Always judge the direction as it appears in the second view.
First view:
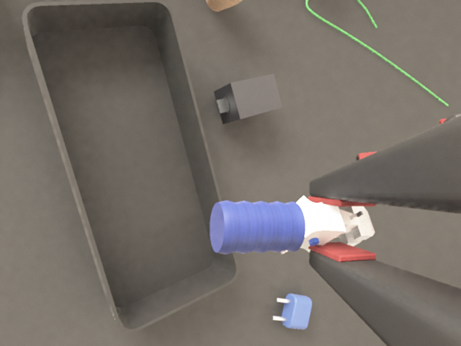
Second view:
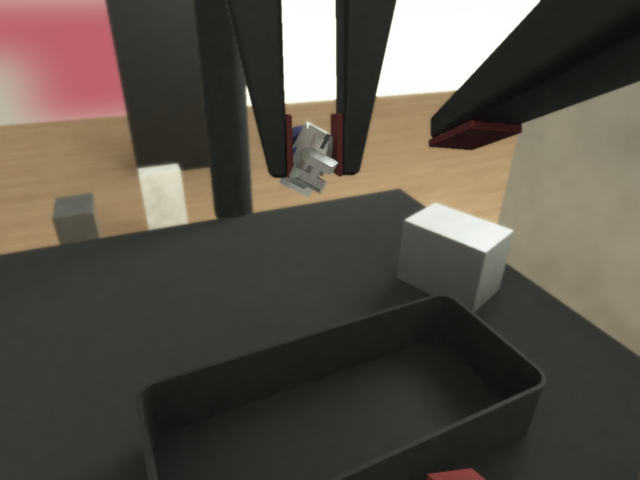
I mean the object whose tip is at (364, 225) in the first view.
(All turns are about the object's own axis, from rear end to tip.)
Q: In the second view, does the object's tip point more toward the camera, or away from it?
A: toward
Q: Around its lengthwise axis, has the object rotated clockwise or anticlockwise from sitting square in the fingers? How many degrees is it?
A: 29.3° clockwise
